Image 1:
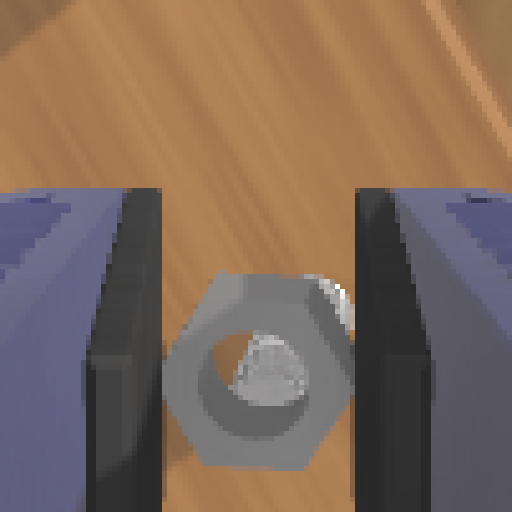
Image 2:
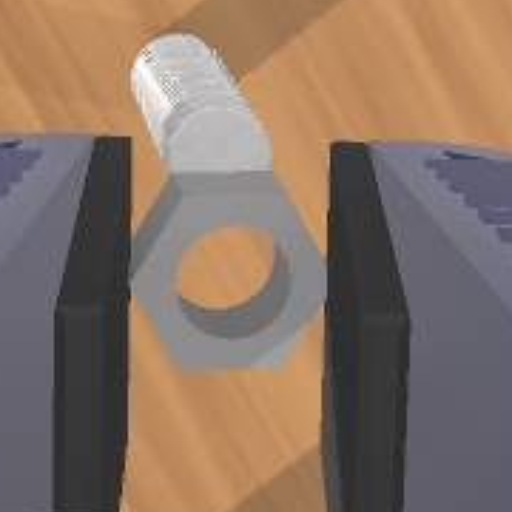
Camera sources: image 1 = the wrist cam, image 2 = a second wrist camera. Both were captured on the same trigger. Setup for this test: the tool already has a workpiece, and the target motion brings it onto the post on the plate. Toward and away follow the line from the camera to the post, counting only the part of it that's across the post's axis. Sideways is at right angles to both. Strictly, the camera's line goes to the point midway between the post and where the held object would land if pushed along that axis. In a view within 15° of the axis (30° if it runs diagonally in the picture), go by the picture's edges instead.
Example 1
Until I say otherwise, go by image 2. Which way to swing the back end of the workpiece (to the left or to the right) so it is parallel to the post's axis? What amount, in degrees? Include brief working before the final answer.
Leading end at (219, 254)
10 mm back along its center line: (248, 312)
If it were straight, that would be at (246, 314)
The difference has a component of 2.6 px to the right
At about 19.78 px/mm, that's 2.6 / 19.78 = 0.1 mm
Its back end leans asin(0.1 / 10) = 1° that way, so its leading end points to the left
So: 1 deg left
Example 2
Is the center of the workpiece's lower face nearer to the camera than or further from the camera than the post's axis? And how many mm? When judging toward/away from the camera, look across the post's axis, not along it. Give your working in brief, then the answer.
Image 2: leading end at (219, 254), post at (219, 157)
Image 1: leading end at (267, 354), post at (269, 424)
Let g be the gap along the axis, d the offset away from image 2's camera, and s the offset to the right in image 2
s ≈ -2.4 mm
In image 2 it looks 4.7 mm out along the axis: 0.29 g + 0.96 d + 0.03 s = 4.7
In image 1 it looks -3.6 mm out along the axis: 0.38 g - 0.65 d + 0.66 s = -3.6
Solving: g = 2.1 mm, d = 4.3 mm
So: 4.3 mm further
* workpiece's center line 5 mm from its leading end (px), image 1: (253, 385)
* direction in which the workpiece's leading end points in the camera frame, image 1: [0.15, -0.19, 0.97]
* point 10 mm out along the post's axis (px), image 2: (245, 207)
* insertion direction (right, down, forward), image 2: [-0.14, -0.18, 0.97]
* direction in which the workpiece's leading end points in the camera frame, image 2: [-0.15, -0.17, 0.97]
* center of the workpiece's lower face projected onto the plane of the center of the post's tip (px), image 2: (214, 243)
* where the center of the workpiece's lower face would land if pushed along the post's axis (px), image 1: (272, 342)
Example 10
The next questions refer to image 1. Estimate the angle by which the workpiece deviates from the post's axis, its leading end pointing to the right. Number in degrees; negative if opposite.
0
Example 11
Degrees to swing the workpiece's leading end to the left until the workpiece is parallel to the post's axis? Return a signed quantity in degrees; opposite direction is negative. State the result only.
0
